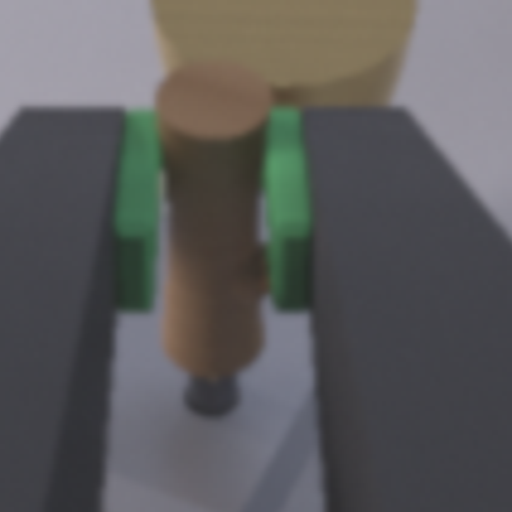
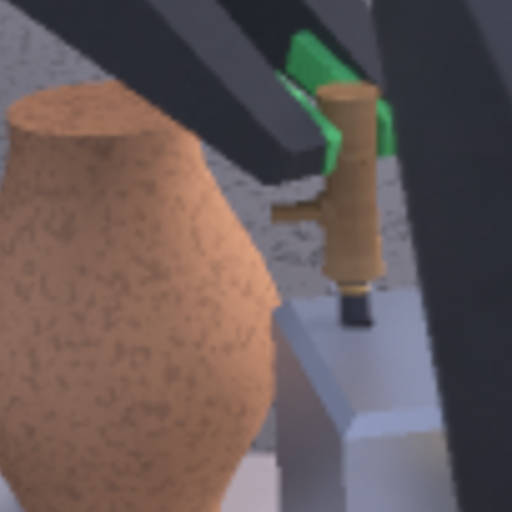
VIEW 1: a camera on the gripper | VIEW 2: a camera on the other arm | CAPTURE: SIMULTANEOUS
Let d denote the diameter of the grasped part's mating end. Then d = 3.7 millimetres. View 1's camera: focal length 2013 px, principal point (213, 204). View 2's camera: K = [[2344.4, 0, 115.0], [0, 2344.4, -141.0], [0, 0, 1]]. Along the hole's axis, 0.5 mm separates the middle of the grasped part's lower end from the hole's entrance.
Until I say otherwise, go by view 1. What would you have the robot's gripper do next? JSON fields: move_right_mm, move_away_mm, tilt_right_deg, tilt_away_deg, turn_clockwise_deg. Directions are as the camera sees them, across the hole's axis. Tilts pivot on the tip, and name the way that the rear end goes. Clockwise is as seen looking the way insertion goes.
{"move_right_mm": -0.1, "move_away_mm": 0.2, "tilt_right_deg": 0, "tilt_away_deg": 0, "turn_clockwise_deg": 0}
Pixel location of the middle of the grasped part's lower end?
(213, 391)
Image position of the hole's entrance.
(212, 394)
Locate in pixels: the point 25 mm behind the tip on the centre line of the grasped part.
(213, 126)
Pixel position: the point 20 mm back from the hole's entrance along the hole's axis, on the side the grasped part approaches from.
(211, 188)
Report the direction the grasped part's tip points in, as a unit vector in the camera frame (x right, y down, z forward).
[0.00, 0.71, 0.70]
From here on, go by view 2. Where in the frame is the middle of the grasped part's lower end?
(354, 318)
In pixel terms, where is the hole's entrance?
(356, 323)
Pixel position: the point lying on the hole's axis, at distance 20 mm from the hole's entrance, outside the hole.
(351, 156)
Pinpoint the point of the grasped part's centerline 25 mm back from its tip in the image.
(347, 110)
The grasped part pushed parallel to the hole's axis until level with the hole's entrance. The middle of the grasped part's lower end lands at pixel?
(354, 322)
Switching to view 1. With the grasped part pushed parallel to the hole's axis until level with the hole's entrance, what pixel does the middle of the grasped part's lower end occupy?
(213, 396)
